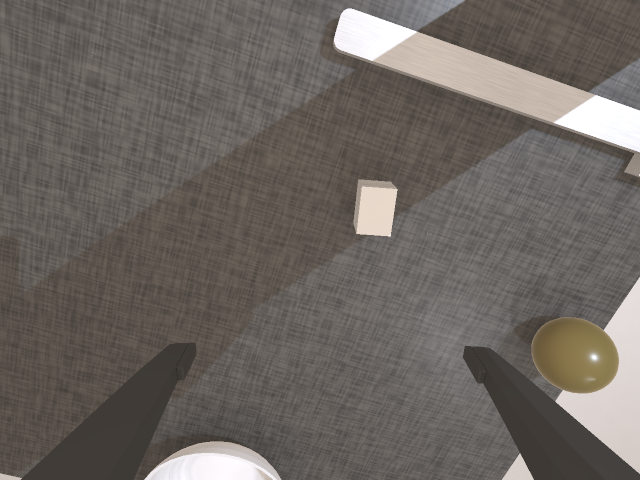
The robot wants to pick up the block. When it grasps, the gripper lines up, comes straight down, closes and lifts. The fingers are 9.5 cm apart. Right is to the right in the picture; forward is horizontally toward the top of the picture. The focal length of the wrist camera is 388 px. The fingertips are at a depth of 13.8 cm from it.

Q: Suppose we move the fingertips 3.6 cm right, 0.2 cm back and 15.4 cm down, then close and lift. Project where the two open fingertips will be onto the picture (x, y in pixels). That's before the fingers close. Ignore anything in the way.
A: (308, 223) and (438, 225)

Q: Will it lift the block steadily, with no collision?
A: Yes

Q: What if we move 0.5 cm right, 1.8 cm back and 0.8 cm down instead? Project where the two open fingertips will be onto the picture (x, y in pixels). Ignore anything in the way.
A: (219, 375) and (462, 378)

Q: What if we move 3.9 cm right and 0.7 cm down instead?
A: (308, 335) and (560, 338)

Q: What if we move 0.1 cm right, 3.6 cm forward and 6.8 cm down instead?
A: (232, 201) and (426, 205)

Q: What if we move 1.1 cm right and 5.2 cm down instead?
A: (251, 282) and (447, 285)
